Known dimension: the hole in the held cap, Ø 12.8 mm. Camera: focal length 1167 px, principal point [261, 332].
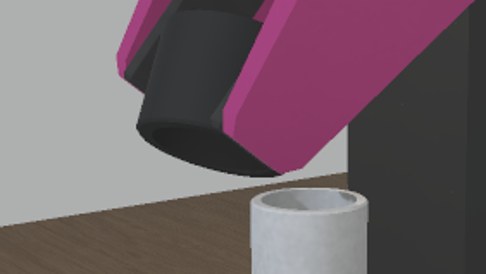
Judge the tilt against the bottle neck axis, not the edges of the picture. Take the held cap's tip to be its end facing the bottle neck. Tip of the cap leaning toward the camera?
Yes

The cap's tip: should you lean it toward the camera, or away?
away

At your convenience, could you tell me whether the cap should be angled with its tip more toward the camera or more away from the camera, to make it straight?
Away

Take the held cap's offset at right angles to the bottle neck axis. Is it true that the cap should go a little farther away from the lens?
No

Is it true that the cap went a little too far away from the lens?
Yes

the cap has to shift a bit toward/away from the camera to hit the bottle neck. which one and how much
toward, 4.9 mm

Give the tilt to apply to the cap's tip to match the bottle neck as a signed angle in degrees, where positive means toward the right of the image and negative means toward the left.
+15.0°

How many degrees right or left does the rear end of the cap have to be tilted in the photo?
15.0° left.

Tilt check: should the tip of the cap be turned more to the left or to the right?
right

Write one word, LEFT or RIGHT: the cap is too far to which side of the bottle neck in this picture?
LEFT

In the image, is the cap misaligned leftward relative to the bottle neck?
Yes
